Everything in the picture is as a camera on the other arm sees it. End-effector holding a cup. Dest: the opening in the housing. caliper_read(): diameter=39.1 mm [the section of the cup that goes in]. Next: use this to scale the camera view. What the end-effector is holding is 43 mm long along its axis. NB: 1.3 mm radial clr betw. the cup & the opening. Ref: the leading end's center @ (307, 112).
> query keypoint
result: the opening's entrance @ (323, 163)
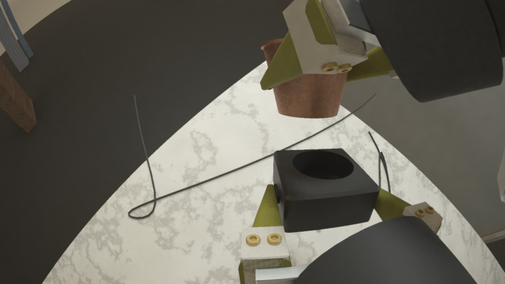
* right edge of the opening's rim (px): (353, 166)
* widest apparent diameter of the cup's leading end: 59 px
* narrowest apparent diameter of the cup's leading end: 11 px
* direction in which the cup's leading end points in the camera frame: [0.03, 0.94, 0.33]
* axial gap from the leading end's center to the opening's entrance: 31.1 mm
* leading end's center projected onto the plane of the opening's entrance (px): (304, 155)
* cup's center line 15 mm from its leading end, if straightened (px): (308, 89)

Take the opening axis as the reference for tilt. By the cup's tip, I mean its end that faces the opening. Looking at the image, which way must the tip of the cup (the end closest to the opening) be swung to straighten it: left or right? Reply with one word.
left

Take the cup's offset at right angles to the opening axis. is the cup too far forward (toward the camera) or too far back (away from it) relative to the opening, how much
too far back, 8.9 mm

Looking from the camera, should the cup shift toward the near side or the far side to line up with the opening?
Near side

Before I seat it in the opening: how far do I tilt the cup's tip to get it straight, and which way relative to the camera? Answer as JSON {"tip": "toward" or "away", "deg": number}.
{"tip": "away", "deg": 2}
